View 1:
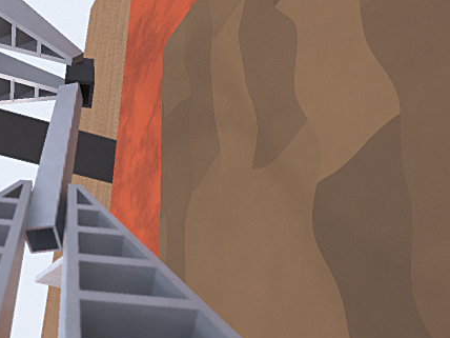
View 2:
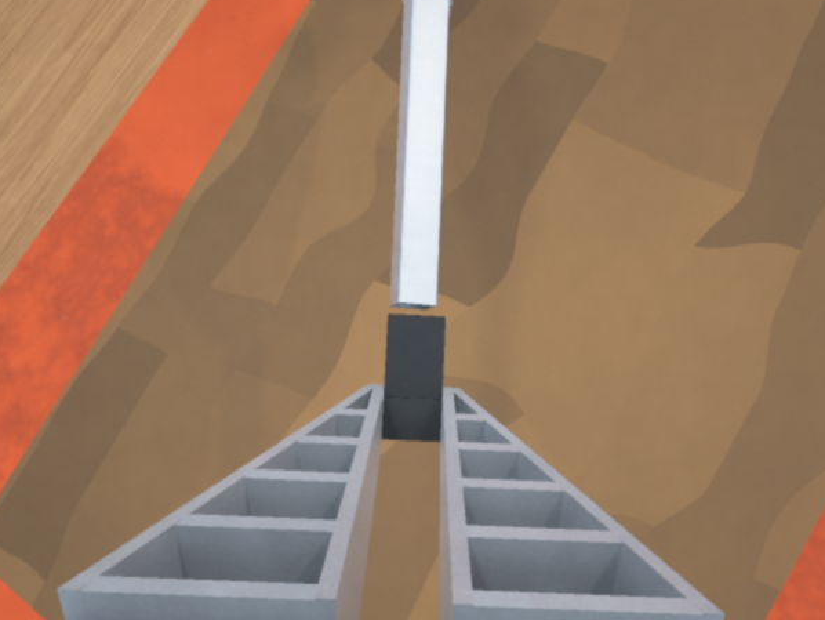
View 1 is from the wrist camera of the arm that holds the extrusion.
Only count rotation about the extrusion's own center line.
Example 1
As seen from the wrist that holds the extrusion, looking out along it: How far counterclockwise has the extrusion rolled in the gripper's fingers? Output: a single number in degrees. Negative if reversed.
18
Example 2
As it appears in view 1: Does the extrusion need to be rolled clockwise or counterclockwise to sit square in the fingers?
clockwise
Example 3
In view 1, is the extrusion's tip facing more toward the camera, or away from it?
away
